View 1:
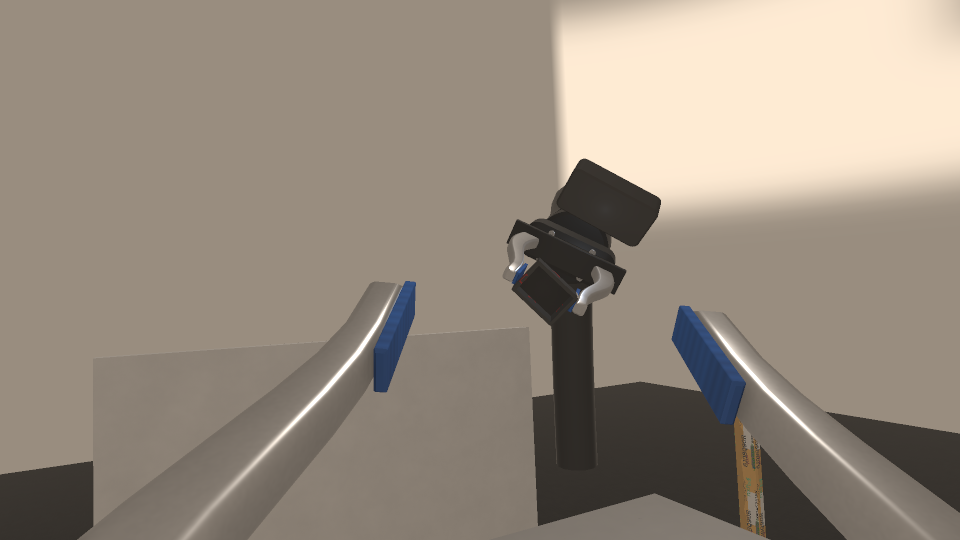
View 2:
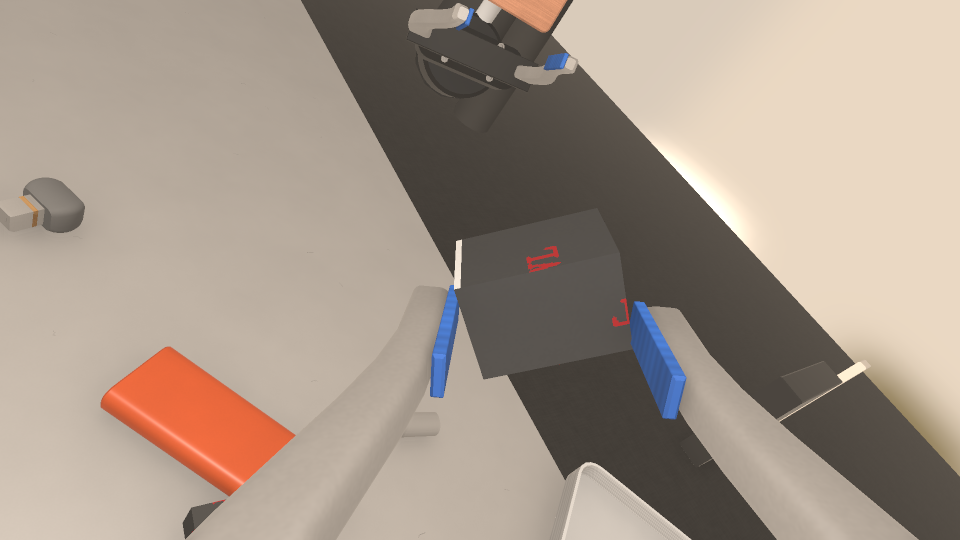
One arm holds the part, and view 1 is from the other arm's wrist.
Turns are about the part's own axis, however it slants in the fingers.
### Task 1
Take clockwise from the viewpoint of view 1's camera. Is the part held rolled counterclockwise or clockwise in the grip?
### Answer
Clockwise

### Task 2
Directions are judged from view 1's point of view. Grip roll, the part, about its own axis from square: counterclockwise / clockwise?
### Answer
Clockwise

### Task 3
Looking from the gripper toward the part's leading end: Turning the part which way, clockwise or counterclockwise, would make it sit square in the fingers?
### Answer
Clockwise

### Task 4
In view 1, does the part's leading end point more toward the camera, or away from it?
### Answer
Toward

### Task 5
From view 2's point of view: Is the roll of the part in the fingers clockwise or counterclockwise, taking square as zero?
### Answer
Counterclockwise
